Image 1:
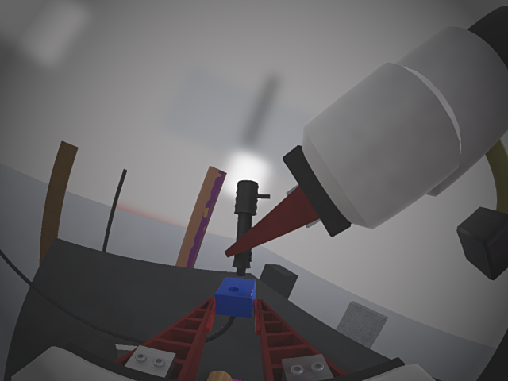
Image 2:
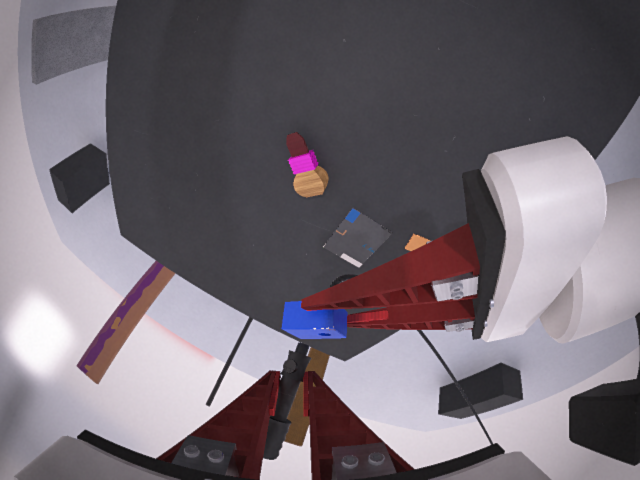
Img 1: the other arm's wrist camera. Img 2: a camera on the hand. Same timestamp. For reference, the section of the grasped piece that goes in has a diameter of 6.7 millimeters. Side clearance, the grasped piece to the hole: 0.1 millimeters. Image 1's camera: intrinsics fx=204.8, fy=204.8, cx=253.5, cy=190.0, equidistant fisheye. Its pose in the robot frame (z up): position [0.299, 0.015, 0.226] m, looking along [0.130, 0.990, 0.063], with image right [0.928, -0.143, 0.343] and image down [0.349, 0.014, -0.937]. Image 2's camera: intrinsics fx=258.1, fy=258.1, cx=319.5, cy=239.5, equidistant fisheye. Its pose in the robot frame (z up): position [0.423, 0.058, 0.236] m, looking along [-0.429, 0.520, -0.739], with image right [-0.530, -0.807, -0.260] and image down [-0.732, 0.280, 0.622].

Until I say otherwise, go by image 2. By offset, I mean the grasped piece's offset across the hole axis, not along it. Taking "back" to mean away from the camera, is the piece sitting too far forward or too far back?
too far back

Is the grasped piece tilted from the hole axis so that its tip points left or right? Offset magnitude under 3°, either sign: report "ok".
Right

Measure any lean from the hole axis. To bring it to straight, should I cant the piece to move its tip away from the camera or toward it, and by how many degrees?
Tip away from the camera, 4.6°

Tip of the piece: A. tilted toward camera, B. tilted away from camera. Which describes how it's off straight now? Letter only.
A
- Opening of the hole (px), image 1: [233, 289]
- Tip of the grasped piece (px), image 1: [240, 275]
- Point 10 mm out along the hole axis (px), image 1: [233, 275]
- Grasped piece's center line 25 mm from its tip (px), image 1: [243, 240]
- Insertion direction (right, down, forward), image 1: [-0.02, 1.00, -0.02]
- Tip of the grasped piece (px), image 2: [303, 344]
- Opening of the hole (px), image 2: [324, 334]
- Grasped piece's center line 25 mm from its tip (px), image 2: [288, 386]
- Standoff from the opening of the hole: 6.1 mm
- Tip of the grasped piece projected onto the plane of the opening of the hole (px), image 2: [304, 333]
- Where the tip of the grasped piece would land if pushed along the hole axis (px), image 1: [240, 283]

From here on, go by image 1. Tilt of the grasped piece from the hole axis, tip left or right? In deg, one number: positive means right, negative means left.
-4.2
